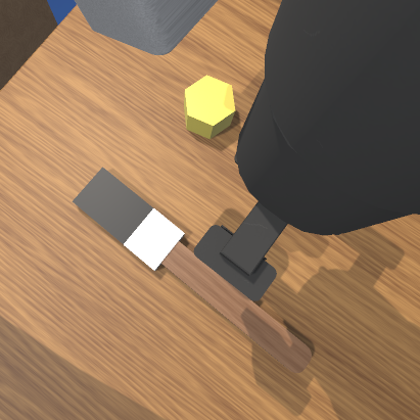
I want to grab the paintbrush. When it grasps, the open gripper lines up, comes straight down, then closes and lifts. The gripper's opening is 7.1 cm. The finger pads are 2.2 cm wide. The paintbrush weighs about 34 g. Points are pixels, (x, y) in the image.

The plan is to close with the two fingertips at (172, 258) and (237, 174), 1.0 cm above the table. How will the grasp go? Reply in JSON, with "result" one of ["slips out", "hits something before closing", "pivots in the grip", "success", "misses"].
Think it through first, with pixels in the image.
Way in: a finger hits the paintbrush at (167, 254).
Answer: {"result": "hits something before closing"}
